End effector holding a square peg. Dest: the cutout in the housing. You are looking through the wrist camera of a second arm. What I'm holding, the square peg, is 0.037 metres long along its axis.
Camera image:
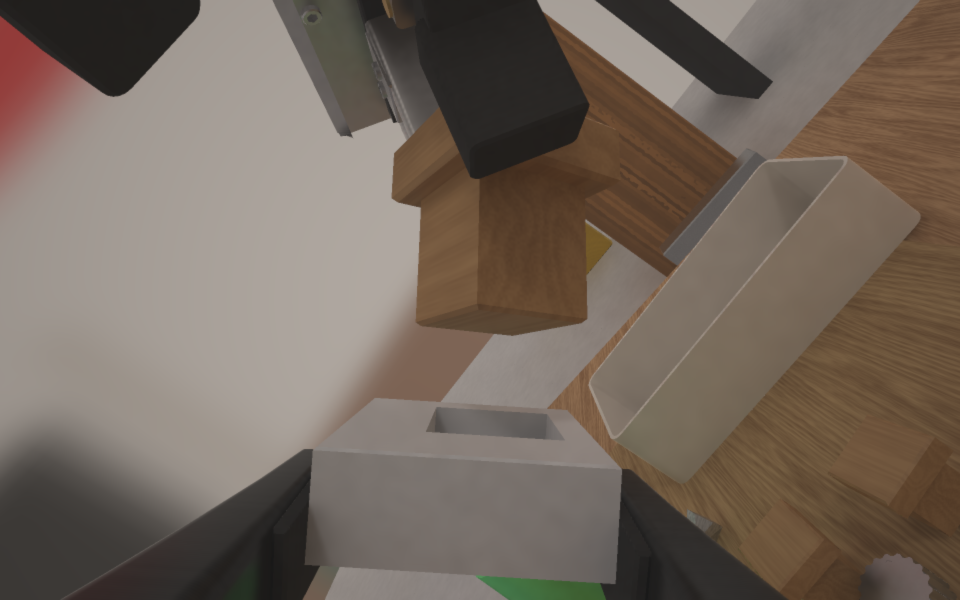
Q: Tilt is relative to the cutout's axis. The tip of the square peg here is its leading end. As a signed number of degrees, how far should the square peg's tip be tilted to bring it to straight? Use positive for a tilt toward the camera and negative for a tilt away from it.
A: -10°
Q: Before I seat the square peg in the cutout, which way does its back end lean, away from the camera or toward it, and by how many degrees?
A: Away from the camera, by 10 degrees.
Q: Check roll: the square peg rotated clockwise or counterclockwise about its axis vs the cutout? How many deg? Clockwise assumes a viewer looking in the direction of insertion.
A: 31° counterclockwise
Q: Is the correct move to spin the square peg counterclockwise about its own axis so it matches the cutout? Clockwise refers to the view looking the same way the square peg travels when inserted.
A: No
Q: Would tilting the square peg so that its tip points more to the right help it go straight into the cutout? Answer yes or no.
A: no
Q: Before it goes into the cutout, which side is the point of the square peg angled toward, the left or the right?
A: It's angled toward the right.
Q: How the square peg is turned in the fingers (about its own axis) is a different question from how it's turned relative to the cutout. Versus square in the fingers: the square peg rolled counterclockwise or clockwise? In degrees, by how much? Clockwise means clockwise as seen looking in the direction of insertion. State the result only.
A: 31° counterclockwise
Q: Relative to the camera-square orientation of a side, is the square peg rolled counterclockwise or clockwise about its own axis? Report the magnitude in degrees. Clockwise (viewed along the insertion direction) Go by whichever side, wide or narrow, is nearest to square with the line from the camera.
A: 33° counterclockwise
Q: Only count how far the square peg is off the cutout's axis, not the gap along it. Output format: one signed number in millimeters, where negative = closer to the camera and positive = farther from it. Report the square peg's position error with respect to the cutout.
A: -4
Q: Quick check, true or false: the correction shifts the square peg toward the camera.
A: False
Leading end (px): [498, 324]
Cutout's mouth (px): [493, 421]
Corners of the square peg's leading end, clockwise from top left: [420, 326], [478, 309], [581, 323], [512, 335]
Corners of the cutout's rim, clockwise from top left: [436, 406], [547, 413], [565, 440], [425, 431]
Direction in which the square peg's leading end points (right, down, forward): [-0.02, 0.98, -0.20]
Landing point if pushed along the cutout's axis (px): [491, 425]
